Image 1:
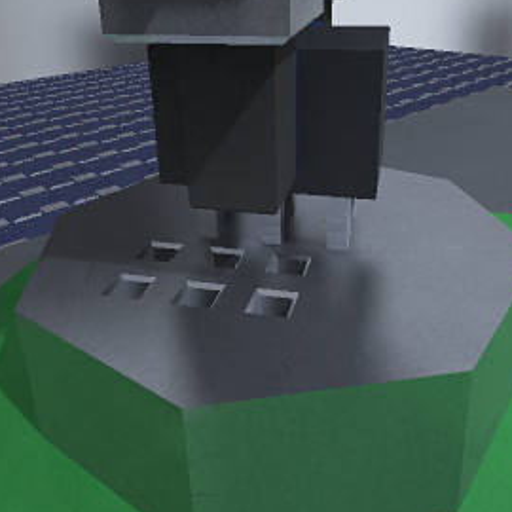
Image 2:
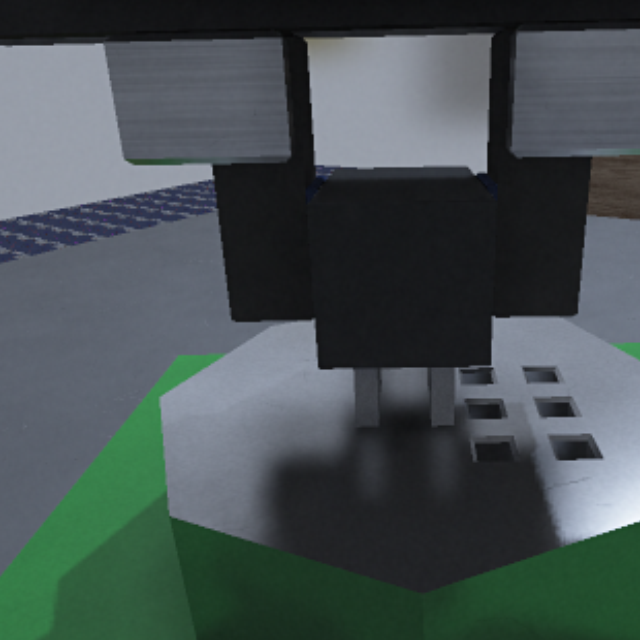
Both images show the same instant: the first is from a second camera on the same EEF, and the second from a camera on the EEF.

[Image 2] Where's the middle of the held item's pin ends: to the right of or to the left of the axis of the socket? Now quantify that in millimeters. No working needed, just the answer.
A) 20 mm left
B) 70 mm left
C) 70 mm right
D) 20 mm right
A
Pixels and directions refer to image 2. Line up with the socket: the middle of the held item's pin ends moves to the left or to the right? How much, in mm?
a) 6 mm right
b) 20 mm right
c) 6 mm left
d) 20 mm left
b
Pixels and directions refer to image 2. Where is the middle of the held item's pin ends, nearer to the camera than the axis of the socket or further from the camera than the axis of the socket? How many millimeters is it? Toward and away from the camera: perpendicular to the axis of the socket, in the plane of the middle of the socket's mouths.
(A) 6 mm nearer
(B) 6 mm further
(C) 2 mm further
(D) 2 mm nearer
B
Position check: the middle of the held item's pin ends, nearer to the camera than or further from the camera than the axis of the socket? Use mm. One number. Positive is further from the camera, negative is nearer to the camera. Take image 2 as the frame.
+6
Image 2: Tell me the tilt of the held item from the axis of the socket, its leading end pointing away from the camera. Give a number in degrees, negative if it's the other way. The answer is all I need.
-1
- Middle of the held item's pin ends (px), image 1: (280, 224)
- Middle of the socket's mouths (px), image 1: (211, 274)
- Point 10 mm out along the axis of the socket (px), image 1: (206, 220)
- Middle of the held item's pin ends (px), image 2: (404, 387)
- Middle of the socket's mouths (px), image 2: (520, 407)
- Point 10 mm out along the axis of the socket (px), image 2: (523, 353)
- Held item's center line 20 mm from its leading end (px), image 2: (402, 280)
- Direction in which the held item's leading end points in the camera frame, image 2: [0.02, 0.93, 0.37]
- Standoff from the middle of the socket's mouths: 1 mm
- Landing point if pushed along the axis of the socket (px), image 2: (404, 389)
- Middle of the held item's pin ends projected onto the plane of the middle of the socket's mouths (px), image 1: (280, 227)
